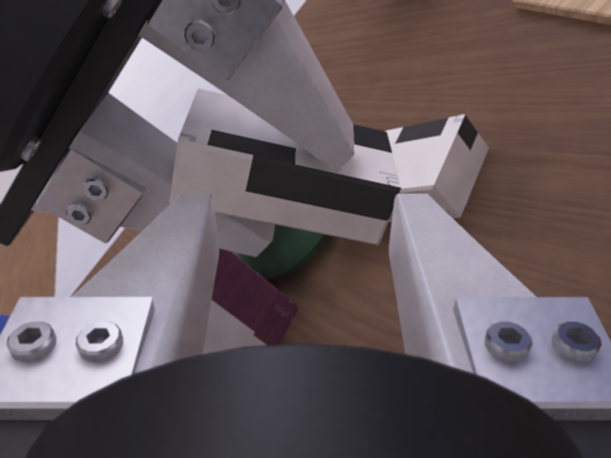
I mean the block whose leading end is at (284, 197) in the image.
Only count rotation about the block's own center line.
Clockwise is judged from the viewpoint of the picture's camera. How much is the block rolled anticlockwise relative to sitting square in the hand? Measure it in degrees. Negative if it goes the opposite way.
+24
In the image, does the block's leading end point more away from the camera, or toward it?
toward
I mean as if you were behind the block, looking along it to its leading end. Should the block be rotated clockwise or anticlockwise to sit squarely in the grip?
anticlockwise
